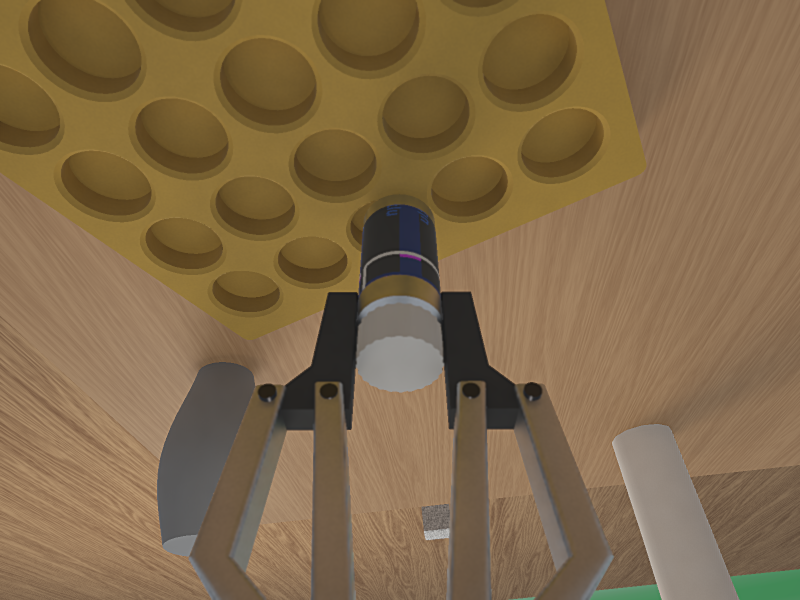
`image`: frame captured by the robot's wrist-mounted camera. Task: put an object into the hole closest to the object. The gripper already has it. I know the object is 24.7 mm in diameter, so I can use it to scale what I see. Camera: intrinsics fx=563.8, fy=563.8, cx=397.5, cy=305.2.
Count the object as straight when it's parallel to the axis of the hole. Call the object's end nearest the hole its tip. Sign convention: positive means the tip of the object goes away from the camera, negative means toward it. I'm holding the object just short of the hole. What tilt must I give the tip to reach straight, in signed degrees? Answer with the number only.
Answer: -8

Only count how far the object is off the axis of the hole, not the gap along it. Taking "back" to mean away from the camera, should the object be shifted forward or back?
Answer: back

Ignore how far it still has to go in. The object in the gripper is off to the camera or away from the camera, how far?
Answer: To the camera, 6.6 mm.

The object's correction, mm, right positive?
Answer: -4.5 mm

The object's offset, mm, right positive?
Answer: 4.5 mm

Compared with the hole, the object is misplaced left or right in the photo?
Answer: Right

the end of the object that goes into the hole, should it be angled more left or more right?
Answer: left

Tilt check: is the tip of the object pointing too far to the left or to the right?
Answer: right

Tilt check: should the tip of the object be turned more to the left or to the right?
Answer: left
